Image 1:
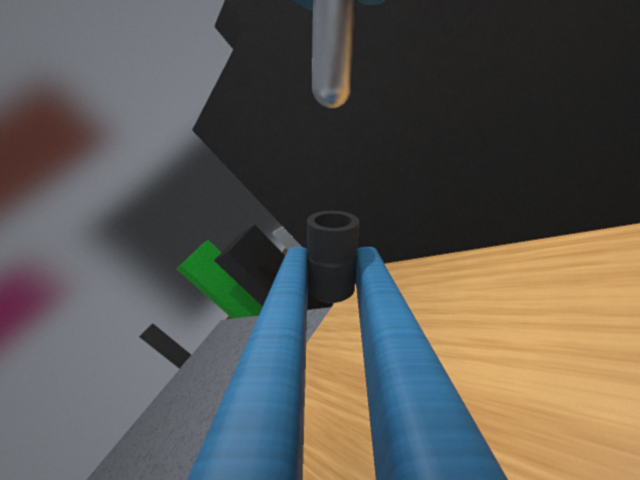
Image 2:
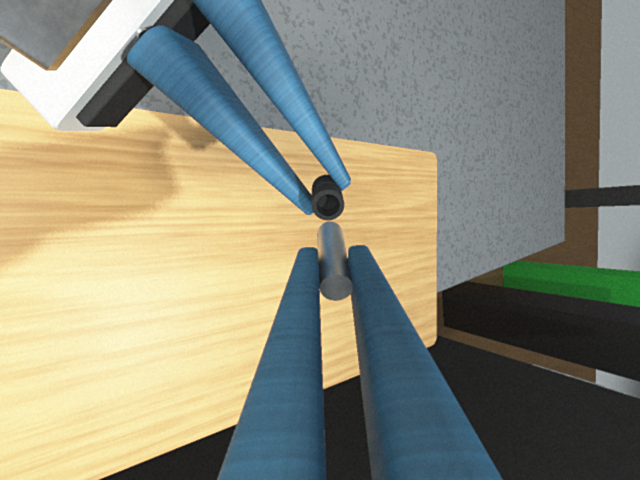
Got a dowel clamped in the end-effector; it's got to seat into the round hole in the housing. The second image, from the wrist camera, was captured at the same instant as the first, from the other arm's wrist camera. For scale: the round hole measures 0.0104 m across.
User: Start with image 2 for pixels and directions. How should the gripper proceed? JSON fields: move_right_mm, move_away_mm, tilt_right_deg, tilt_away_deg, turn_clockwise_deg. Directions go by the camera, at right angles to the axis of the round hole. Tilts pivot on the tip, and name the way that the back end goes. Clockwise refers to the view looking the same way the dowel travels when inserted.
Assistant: {"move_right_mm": 0.5, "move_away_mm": 2.8, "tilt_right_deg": 0, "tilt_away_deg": -3, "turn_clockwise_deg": 0}
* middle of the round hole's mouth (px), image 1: (332, 220)
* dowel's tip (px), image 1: (331, 107)
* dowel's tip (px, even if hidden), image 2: (329, 228)
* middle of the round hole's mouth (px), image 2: (328, 205)
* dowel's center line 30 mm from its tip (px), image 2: (335, 278)
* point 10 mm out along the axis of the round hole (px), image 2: (329, 214)
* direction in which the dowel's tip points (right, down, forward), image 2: [-0.03, -0.52, 0.85]
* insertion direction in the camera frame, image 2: [-0.02, -0.48, 0.88]
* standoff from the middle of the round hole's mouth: 29 mm
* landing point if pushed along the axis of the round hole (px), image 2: (326, 199)
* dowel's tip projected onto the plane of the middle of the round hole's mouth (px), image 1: (329, 224)
